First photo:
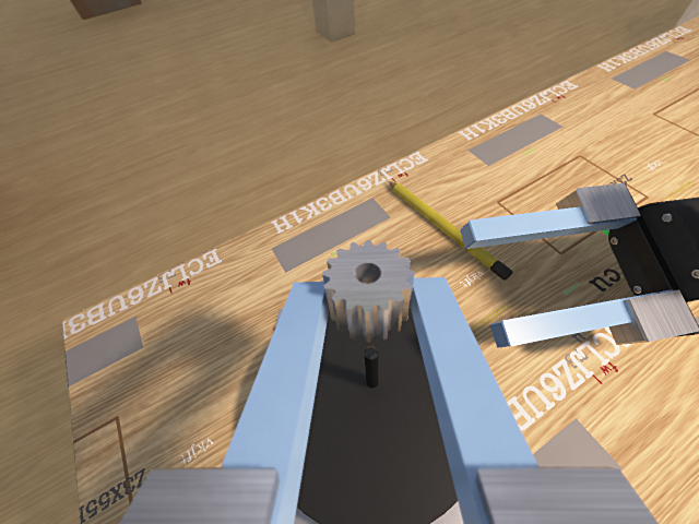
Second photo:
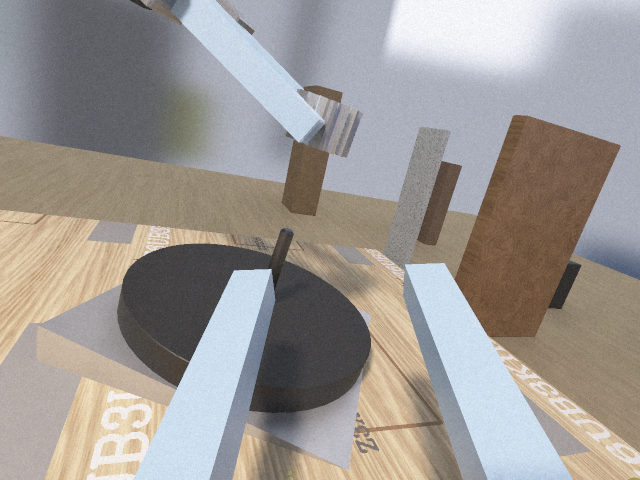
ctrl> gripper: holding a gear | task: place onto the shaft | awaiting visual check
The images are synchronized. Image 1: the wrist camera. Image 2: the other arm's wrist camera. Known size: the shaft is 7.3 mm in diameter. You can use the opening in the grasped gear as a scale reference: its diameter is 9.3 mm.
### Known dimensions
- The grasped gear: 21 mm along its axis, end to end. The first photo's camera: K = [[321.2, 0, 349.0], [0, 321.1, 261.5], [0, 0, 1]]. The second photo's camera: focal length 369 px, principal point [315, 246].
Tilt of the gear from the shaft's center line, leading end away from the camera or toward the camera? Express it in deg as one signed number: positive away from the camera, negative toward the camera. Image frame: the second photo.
0
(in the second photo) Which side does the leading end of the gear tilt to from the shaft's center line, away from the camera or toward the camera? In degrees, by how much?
0°
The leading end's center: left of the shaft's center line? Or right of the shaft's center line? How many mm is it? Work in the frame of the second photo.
Left, 1 mm
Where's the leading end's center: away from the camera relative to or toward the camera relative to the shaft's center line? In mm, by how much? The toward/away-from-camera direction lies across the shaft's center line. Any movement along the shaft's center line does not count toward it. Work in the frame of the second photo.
0 mm
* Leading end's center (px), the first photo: [369, 305]
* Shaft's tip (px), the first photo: [371, 351]
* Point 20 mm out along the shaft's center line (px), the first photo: [370, 332]
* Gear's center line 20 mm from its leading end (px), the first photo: [367, 274]
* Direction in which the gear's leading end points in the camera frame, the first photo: [0.07, 0.65, 0.76]
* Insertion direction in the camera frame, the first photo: [0.07, 0.65, 0.76]
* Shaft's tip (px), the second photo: [288, 229]
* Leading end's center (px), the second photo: [315, 145]
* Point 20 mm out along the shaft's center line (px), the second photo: [300, 193]
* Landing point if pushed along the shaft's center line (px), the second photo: [286, 229]
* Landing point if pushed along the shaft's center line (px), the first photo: [371, 352]
